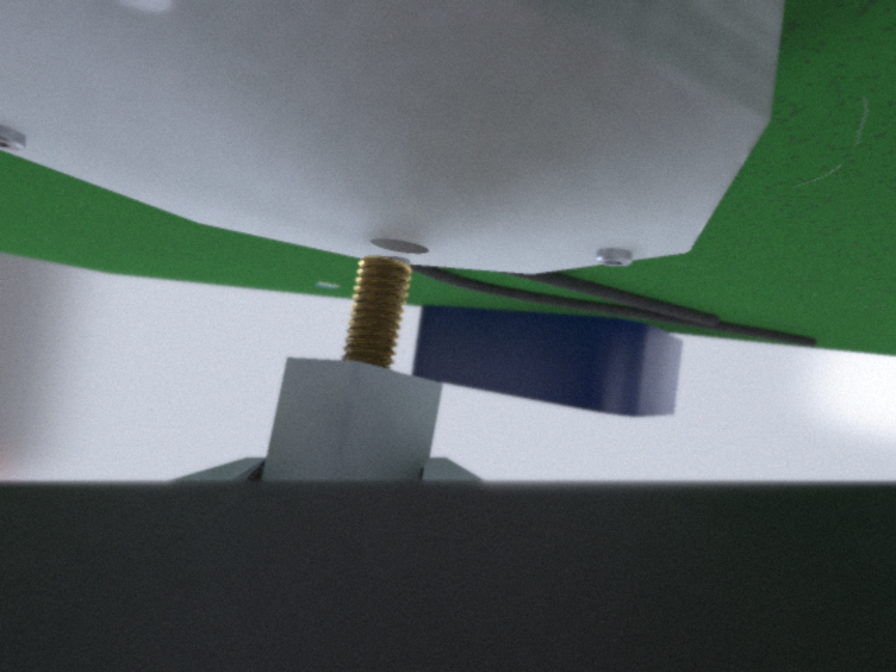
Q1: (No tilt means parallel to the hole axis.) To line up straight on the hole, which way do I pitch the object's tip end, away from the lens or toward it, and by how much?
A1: Toward the lens, 8°
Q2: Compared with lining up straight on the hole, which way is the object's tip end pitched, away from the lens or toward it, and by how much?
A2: Away from the lens, 8°
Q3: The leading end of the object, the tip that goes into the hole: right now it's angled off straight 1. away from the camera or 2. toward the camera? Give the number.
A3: 1
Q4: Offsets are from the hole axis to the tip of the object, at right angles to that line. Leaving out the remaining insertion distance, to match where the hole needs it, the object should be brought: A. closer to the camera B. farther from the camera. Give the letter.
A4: A
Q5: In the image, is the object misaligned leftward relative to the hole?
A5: Yes
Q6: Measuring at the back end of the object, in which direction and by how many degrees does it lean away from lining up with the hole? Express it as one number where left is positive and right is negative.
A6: +2°
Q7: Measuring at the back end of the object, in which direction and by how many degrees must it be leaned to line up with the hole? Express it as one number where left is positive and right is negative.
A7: -2°
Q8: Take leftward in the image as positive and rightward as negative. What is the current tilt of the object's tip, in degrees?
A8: -2°
